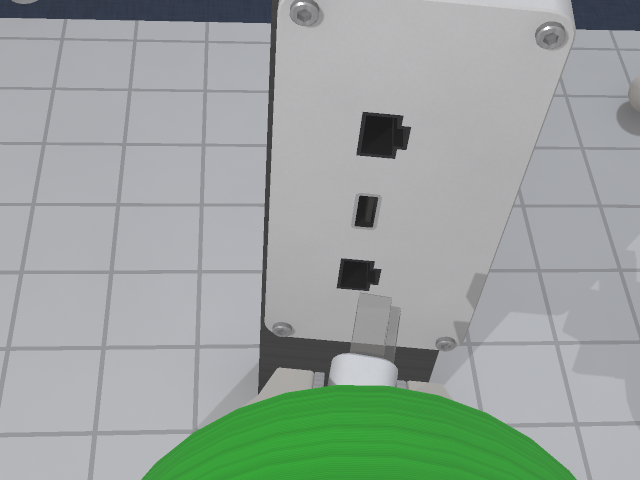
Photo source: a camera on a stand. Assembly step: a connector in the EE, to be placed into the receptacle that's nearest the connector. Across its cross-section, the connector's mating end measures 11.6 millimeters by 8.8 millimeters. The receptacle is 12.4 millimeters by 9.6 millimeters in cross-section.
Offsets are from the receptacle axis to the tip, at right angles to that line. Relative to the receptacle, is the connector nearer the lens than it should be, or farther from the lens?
Farther

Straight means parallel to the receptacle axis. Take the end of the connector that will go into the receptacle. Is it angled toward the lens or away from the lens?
Toward the lens

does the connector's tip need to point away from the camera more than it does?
yes

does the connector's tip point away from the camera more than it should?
no

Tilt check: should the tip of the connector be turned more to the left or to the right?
left

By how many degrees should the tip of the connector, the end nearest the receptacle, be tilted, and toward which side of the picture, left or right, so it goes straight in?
6° to the left

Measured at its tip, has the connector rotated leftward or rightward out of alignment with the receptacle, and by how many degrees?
Rightward, 6°
